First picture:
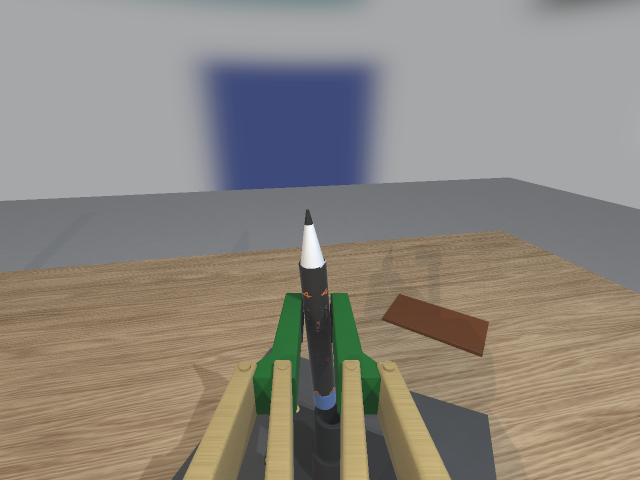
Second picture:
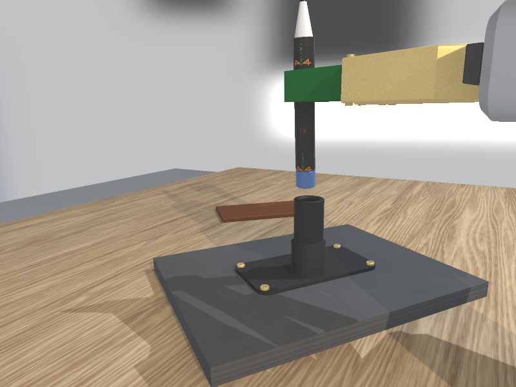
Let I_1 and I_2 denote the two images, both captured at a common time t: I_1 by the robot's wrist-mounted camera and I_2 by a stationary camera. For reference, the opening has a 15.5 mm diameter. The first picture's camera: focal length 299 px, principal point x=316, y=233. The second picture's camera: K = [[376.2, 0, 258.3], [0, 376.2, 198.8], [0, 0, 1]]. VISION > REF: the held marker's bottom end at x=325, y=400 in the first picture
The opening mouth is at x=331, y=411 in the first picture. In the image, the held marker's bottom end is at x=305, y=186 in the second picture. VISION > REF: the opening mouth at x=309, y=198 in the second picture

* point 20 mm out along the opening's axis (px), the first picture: x=332, y=390
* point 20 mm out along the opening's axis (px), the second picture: x=309, y=173
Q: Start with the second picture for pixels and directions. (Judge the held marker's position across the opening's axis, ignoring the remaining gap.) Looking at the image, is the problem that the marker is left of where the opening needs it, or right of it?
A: It's left of it.
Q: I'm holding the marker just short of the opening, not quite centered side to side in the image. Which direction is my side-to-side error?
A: Leftward.
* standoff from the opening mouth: 10.4 mm
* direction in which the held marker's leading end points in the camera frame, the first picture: [0.08, 0.92, 0.39]
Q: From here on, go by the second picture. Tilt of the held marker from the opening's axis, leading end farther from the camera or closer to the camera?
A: farther
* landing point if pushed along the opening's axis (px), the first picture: x=324, y=411
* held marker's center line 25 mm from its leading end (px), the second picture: x=305, y=154
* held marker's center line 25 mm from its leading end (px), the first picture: x=322, y=373
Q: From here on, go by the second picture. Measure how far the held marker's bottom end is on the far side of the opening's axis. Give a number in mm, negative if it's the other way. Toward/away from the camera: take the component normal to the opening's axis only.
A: -3.6
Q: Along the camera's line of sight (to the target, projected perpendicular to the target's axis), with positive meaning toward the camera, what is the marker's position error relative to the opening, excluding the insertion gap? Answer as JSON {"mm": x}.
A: {"mm": 3.6}
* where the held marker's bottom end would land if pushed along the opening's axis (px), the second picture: x=305, y=199
